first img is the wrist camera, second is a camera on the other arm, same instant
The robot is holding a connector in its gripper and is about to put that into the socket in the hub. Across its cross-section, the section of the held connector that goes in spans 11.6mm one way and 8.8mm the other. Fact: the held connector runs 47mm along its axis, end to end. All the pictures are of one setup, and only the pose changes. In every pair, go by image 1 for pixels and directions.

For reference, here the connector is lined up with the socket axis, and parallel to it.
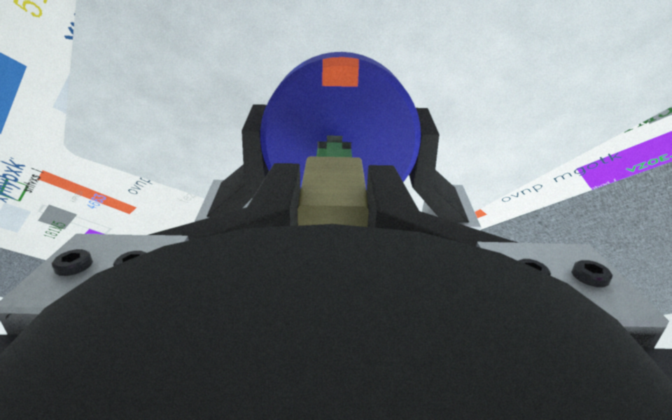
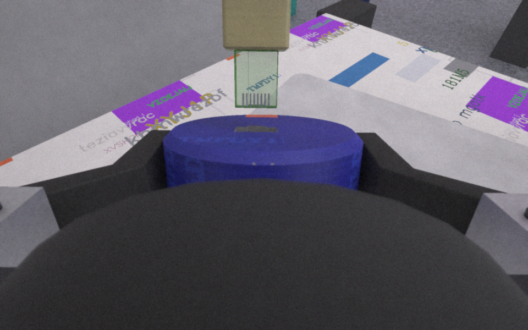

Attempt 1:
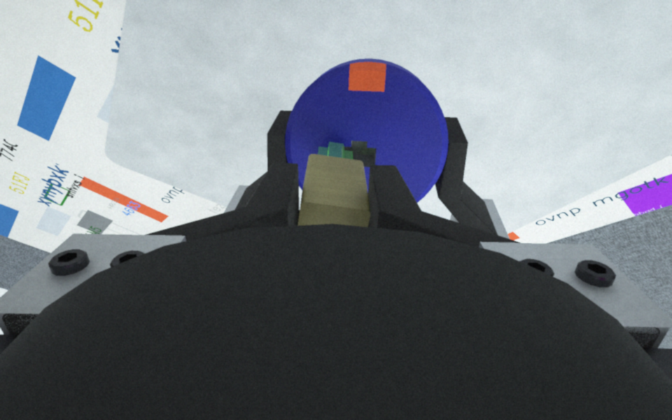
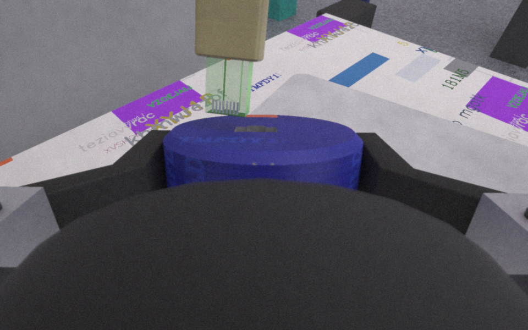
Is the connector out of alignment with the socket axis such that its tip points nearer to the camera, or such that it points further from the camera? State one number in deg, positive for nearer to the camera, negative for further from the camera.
2
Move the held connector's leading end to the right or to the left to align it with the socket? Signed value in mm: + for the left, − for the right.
-8
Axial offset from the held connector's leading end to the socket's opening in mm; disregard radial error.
5 mm

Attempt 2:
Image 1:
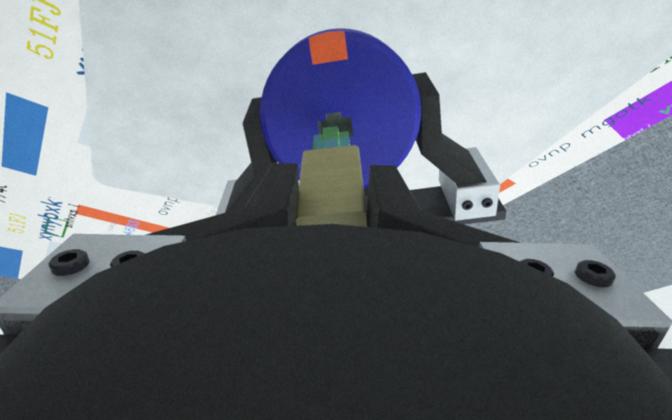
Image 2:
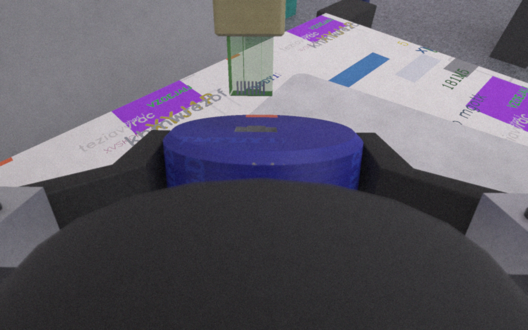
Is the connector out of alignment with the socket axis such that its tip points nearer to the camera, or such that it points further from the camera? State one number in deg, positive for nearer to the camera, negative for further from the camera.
9
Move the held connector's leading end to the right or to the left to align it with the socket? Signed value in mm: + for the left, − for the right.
-1
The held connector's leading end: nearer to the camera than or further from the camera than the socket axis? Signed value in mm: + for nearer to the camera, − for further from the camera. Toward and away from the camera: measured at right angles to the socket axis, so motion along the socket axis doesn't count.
-1
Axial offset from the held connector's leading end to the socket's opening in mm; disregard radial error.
10 mm

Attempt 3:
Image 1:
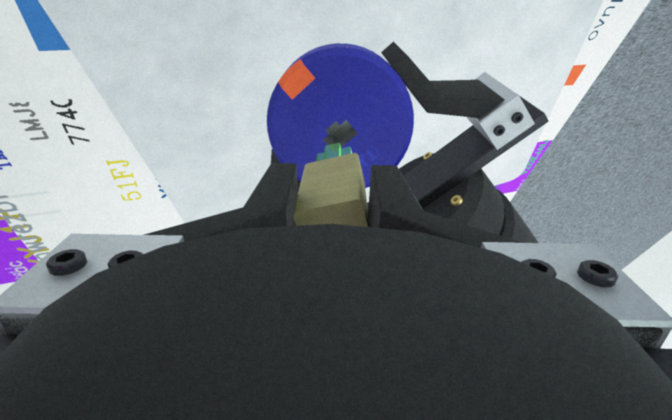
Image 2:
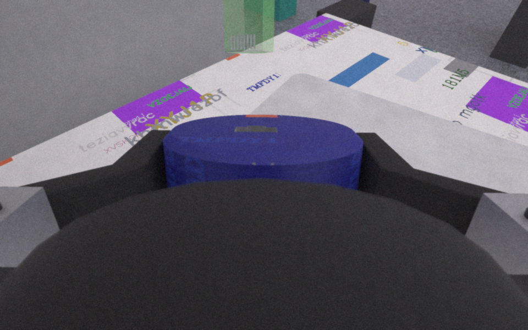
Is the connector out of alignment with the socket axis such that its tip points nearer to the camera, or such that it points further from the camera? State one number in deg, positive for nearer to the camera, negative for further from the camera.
-1
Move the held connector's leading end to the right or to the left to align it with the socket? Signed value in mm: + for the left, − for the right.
-2
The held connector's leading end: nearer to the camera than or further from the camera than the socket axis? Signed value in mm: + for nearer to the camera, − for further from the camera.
-1
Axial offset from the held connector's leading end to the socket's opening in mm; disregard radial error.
21 mm

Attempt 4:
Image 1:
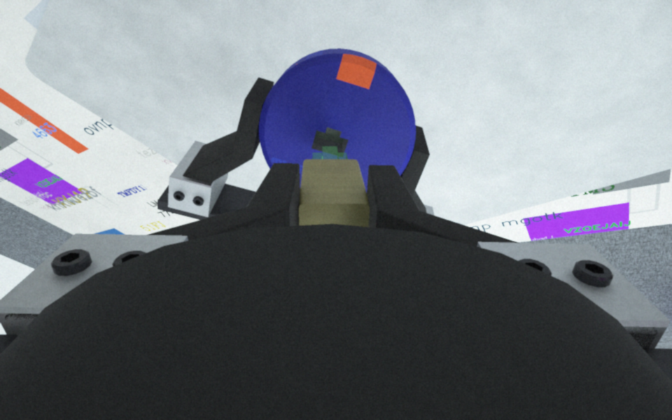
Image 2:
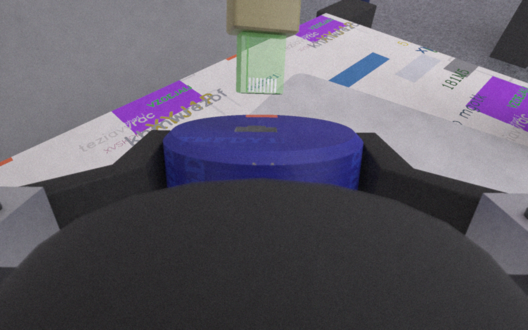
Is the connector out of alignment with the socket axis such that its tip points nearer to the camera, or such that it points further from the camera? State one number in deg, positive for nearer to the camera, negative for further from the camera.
-2
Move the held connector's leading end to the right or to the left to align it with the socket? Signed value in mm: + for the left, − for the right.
0
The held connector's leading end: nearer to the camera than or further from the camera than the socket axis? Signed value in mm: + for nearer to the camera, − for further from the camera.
-3
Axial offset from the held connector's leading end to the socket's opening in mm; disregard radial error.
10 mm

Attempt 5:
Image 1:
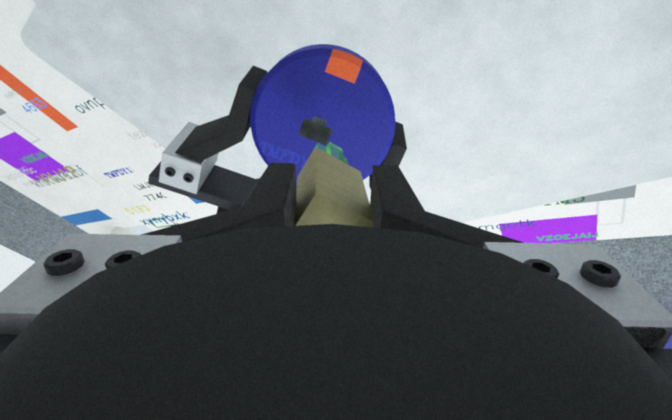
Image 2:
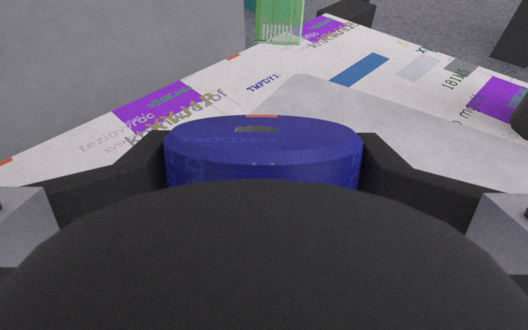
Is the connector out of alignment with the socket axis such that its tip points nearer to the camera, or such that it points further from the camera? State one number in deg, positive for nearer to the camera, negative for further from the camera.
-1
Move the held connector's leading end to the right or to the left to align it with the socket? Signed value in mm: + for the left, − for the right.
6
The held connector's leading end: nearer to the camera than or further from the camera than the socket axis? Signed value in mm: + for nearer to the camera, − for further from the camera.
-1
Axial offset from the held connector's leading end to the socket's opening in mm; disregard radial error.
23 mm
